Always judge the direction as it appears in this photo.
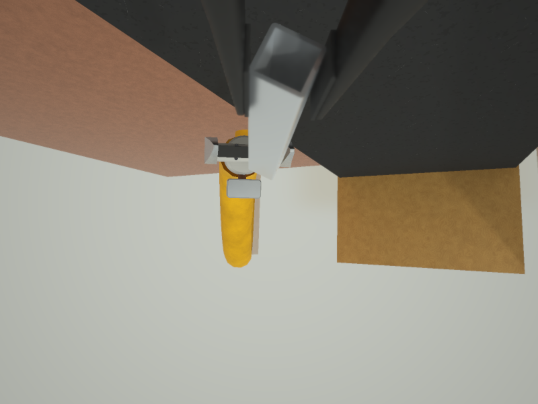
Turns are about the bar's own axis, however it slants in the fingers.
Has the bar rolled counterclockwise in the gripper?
no
